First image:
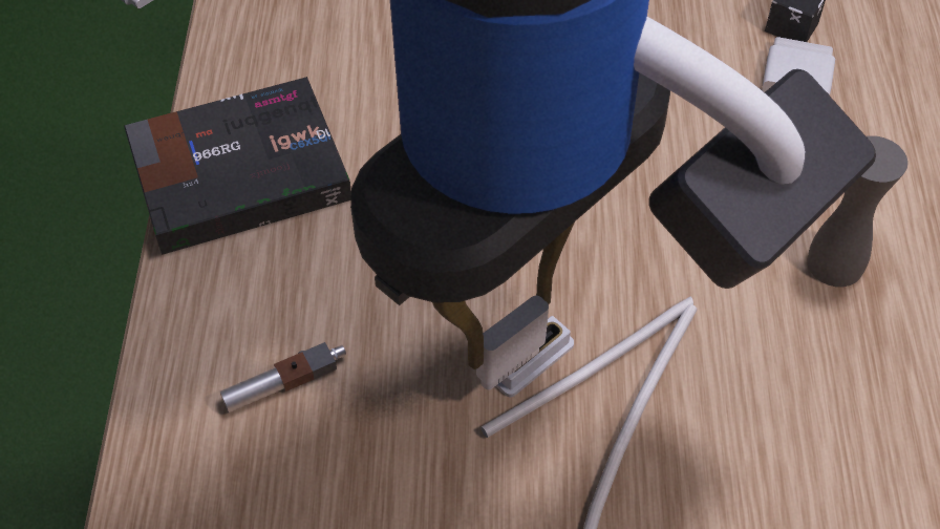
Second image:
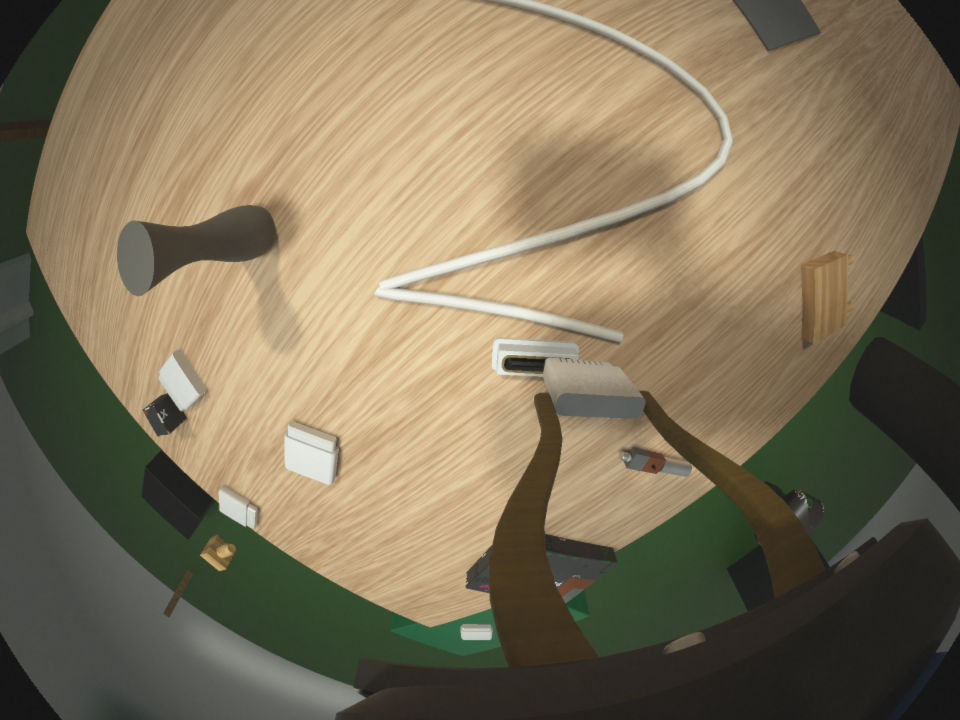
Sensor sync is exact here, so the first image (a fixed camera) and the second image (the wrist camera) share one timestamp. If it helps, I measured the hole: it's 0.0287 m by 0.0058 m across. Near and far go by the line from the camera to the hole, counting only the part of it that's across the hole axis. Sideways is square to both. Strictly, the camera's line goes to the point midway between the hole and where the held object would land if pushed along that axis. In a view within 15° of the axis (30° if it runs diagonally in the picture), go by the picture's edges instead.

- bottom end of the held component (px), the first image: (510, 367)
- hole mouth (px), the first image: (531, 346)
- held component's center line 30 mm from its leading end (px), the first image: (513, 325)
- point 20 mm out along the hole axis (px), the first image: (533, 319)
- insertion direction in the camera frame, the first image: [0.00, 0.58, 0.81]
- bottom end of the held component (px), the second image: (578, 365)
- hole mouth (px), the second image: (538, 365)
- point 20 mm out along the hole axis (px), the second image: (546, 388)
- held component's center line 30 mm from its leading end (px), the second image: (600, 403)
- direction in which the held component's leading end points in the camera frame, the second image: [0.01, -0.39, 0.92]
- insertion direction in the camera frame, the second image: [0.00, -0.41, 0.91]
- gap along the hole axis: 5.5 mm
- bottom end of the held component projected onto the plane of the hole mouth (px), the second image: (575, 360)
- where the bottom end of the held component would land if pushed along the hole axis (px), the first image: (509, 374)
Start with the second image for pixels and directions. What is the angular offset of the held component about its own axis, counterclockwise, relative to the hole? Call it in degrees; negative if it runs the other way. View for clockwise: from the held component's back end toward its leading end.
-1
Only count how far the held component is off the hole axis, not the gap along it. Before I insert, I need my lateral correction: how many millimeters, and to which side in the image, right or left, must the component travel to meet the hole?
14.7 mm, left
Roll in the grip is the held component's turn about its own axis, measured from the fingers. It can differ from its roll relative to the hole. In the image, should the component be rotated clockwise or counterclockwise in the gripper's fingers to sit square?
counterclockwise
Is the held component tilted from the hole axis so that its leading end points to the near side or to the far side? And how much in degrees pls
far side, 1°
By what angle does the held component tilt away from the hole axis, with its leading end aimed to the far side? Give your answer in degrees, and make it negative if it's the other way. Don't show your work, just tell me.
1
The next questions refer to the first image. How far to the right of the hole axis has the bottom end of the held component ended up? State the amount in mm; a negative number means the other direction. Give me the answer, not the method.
-8.2
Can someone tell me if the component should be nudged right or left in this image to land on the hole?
It should be nudged right.
